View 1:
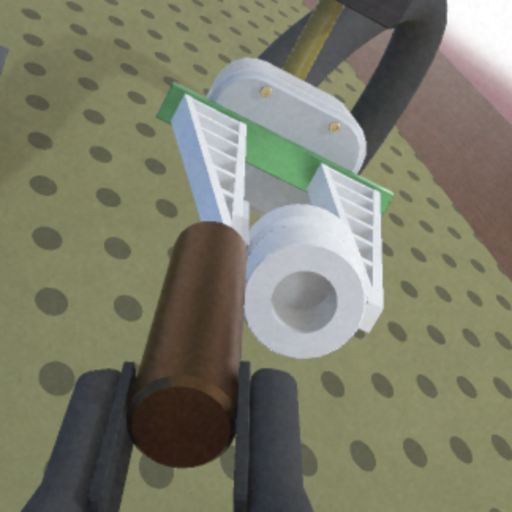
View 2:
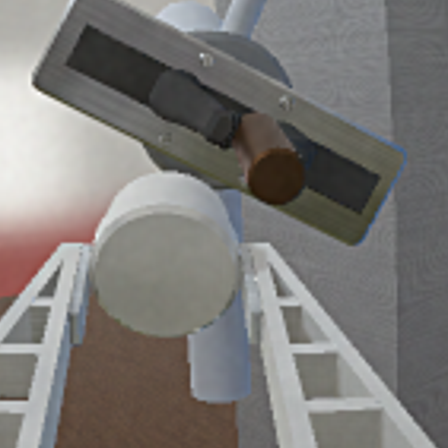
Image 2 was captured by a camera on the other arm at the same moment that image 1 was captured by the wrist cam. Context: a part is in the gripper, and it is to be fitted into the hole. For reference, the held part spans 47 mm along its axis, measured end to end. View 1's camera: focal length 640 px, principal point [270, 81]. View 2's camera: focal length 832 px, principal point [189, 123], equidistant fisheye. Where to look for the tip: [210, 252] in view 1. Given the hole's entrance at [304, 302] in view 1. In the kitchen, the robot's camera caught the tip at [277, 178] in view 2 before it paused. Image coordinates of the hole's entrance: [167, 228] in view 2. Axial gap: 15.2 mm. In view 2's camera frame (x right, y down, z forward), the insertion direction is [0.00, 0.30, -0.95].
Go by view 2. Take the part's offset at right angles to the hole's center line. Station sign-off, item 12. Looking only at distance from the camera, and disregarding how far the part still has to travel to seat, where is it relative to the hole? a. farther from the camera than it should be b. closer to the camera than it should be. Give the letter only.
b
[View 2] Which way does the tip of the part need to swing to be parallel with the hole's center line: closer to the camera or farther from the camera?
farther
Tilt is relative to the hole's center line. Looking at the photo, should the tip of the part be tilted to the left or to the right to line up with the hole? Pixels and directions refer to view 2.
To the left.
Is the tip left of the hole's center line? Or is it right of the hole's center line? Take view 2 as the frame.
right
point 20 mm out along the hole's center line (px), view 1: [310, 350]
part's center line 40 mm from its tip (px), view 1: [186, 391]
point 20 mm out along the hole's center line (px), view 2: [169, 196]
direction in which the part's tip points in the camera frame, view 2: [0.04, 0.21, -0.98]
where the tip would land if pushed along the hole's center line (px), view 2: [284, 201]
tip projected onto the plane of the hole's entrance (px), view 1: [215, 225]
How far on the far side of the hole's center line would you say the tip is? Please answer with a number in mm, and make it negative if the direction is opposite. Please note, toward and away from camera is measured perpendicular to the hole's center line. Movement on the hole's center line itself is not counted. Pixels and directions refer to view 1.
-18.8
